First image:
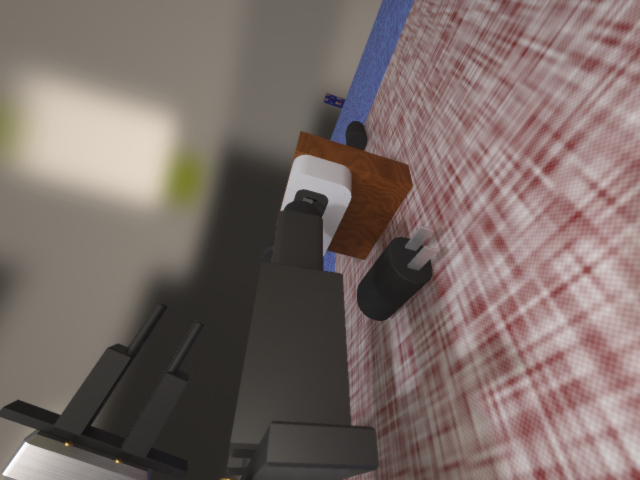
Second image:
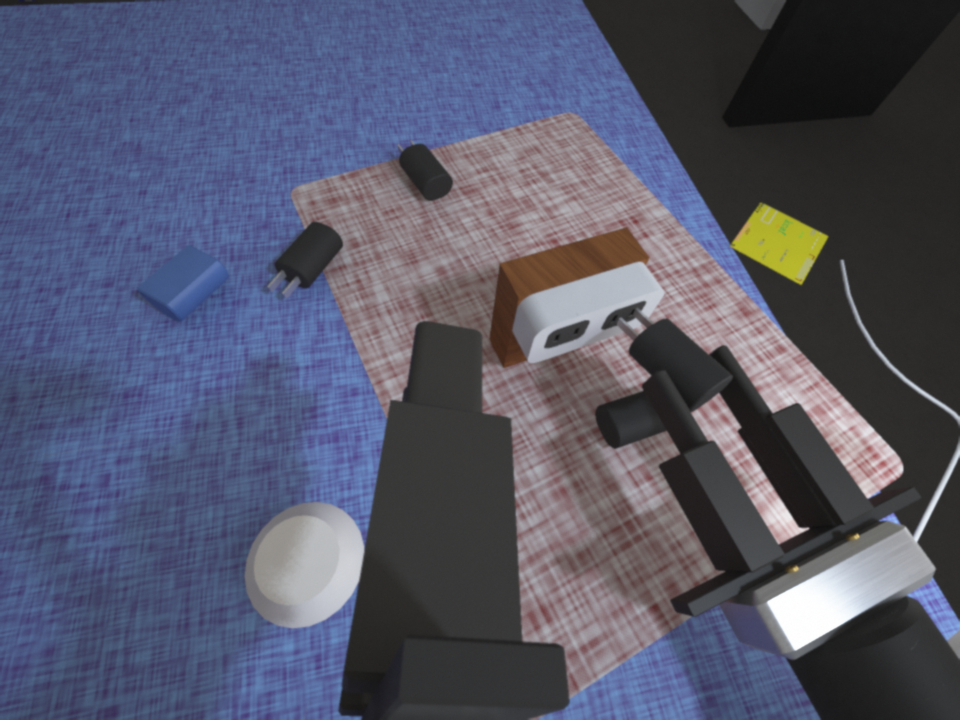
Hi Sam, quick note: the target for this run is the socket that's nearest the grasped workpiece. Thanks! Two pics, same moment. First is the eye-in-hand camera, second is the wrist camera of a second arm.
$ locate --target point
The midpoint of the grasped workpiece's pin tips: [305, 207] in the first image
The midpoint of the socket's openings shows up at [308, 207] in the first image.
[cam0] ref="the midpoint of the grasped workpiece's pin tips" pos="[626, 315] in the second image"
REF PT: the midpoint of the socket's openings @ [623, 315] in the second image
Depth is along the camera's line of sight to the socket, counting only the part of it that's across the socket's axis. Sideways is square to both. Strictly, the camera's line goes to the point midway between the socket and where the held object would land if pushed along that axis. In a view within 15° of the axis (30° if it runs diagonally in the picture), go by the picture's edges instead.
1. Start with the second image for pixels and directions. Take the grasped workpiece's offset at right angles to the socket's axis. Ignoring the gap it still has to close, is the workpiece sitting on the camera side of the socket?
Yes
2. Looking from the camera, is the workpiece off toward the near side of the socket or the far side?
Near side
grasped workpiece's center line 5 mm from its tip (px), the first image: [304, 211]
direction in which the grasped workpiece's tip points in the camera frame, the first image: [0.13, -0.57, 0.81]
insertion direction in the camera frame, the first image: [0.08, -0.72, 0.68]
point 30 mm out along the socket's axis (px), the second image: [650, 357]
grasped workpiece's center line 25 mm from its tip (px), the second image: [657, 344]
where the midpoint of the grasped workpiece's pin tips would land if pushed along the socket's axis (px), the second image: [625, 313]
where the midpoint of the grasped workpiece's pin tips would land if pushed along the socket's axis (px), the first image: [306, 206]
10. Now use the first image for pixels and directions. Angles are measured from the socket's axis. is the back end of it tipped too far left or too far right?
left
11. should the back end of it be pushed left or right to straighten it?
right
